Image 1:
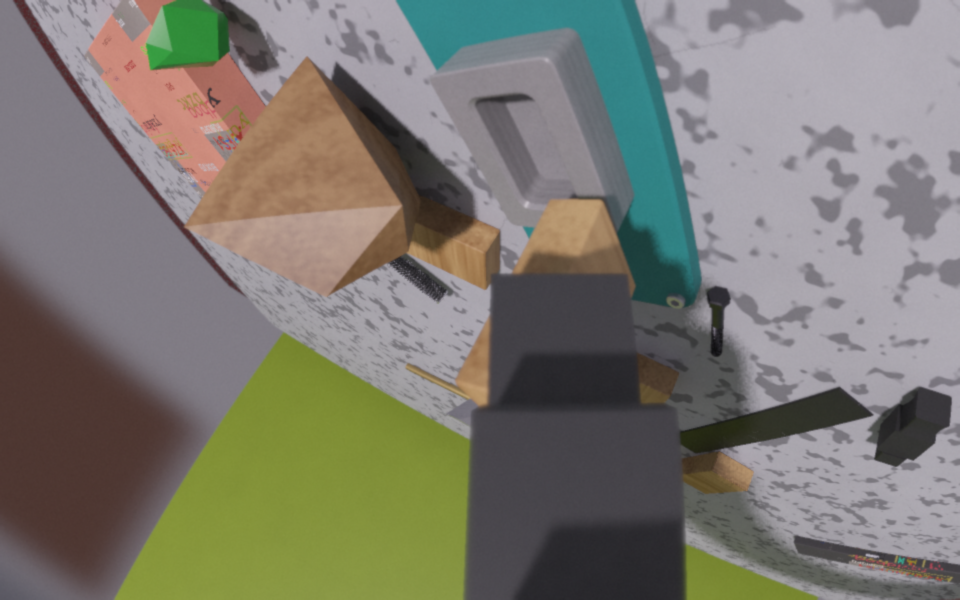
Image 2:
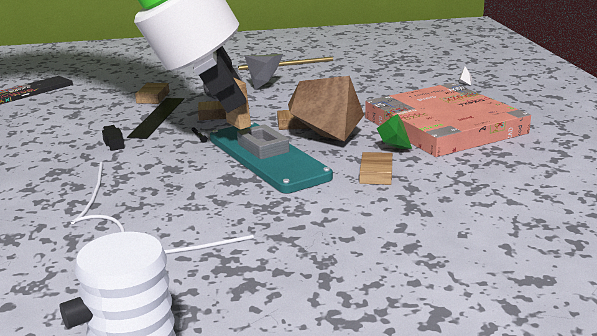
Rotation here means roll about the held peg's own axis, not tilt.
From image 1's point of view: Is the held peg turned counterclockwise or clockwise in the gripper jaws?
counterclockwise

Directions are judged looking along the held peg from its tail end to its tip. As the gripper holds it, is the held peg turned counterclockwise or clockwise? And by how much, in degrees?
counterclockwise, 25.9°

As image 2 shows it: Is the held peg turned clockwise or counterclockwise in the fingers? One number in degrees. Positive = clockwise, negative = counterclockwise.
-25.9

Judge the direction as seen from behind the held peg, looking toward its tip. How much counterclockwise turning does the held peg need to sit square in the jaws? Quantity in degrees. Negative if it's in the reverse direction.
-25.9
